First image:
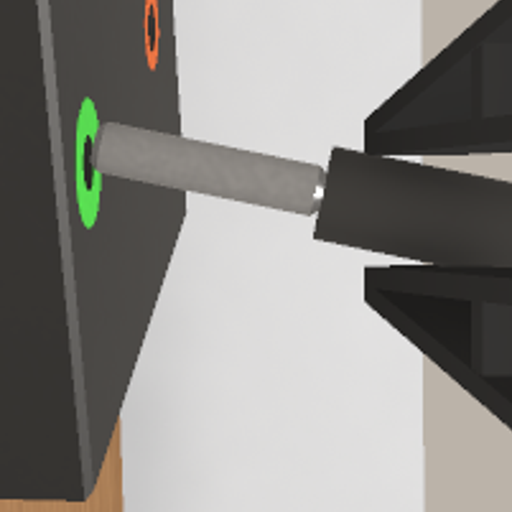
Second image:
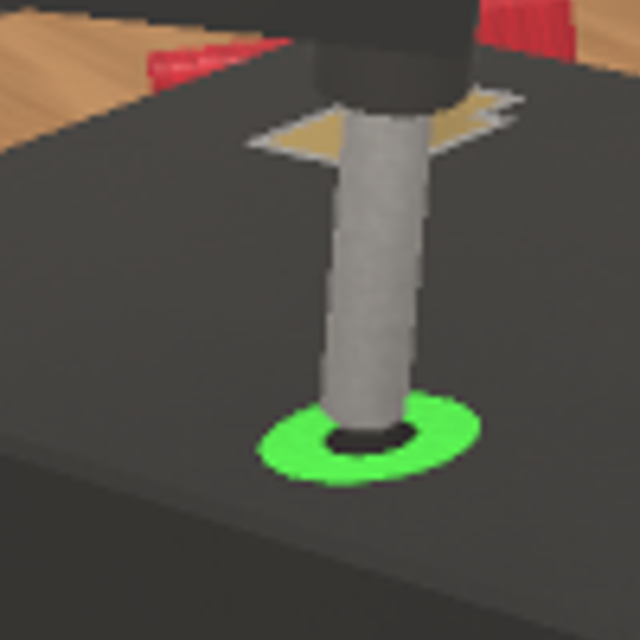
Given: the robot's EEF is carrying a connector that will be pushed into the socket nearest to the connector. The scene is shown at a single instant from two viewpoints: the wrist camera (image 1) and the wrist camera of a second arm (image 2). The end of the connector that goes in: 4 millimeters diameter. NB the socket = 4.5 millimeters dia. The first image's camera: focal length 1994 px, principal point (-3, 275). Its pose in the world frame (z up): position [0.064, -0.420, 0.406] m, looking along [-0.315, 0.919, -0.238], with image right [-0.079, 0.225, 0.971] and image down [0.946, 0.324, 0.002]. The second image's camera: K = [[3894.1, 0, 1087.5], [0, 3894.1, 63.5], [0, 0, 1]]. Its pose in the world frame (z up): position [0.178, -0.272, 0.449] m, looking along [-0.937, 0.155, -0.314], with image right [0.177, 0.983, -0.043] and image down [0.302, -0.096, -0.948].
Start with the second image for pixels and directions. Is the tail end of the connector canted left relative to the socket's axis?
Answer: No

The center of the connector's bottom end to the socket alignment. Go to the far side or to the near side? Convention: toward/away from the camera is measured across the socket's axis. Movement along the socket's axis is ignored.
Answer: Near side

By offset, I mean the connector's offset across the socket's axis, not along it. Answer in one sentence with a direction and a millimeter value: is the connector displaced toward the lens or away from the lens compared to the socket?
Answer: It is displaced 1 mm away from the lens.
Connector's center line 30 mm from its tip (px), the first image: (479, 224)
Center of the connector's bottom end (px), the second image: (363, 417)
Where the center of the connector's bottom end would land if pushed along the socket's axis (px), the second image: (364, 426)
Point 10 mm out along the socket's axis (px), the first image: (215, 161)
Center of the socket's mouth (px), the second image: (370, 437)

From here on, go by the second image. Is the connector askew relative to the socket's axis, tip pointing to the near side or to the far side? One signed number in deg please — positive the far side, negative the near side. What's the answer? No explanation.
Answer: 10

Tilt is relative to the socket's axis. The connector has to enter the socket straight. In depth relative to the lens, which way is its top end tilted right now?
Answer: Toward the lens
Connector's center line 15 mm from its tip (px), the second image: (386, 137)
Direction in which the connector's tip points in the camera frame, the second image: [-0.15, 0.89, 0.43]
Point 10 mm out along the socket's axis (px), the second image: (348, 238)
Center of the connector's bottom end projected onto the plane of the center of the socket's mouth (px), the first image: (88, 145)
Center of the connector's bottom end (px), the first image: (94, 145)
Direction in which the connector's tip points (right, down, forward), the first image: [-0.97, -0.21, 0.13]
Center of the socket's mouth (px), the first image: (88, 163)

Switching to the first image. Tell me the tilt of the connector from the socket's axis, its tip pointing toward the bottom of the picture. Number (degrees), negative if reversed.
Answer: -12

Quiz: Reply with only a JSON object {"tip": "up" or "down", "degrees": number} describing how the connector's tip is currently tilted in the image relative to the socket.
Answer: {"tip": "up", "degrees": 12}
